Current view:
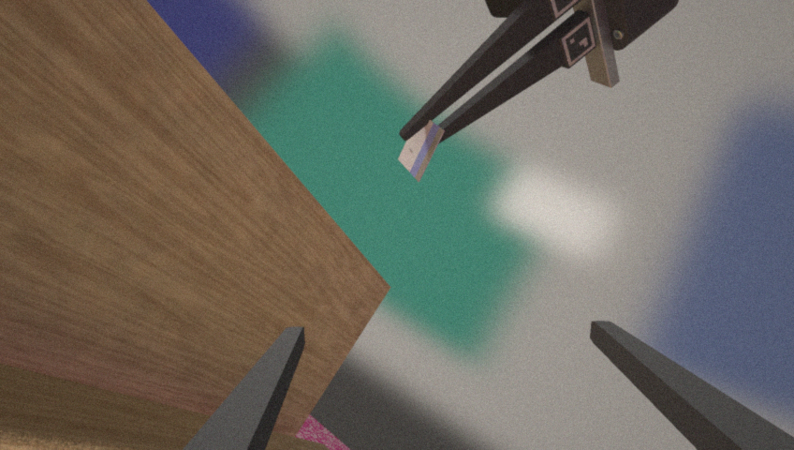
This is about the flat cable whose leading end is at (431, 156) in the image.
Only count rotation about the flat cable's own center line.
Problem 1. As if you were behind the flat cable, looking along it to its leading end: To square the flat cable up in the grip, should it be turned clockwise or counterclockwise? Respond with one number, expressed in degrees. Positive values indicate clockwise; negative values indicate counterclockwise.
-30.2
